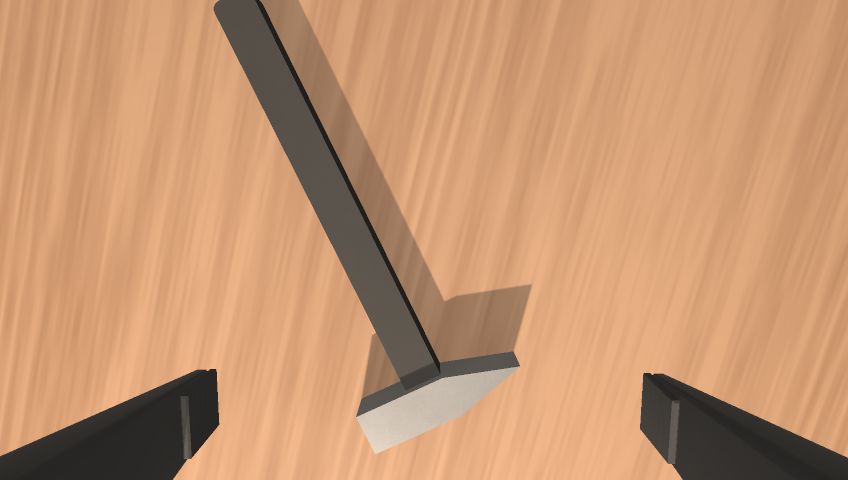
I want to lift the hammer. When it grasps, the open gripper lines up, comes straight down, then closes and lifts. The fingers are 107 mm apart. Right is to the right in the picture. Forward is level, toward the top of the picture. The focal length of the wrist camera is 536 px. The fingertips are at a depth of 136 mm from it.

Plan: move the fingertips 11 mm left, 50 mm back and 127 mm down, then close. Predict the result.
It's held firmly, and lifts cleanly.

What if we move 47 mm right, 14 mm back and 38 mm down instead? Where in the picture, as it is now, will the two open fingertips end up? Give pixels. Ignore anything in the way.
(407, 389) and (737, 392)

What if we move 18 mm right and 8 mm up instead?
(280, 410) and (729, 415)

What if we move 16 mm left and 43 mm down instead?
(222, 342) and (543, 344)
